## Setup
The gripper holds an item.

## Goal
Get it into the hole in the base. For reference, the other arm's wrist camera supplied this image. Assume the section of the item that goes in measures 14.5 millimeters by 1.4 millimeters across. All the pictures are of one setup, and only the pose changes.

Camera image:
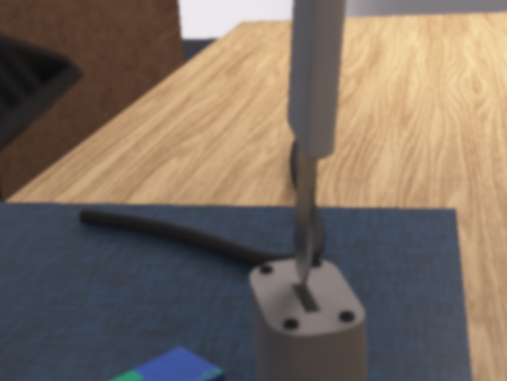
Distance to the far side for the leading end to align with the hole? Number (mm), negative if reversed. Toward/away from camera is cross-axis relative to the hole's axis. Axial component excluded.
-7.2
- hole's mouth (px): [305, 297]
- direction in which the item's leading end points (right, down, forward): [-0.02, 0.90, 0.43]

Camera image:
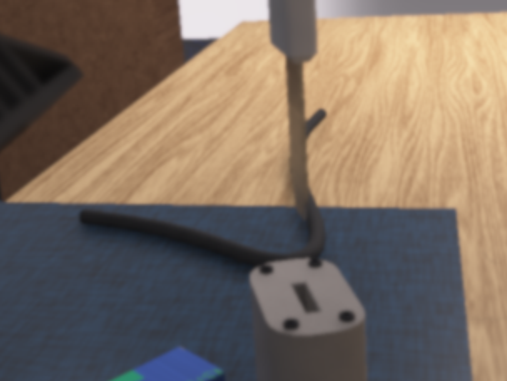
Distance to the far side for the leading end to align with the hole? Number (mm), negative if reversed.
0.0
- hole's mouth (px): [305, 297]
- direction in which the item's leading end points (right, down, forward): [0.07, 0.96, 0.26]

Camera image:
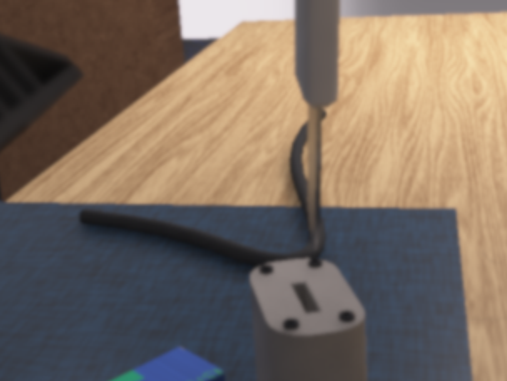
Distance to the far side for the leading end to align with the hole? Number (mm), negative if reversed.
0.2
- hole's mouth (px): [305, 297]
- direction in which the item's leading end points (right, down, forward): [0.03, 0.91, 0.41]
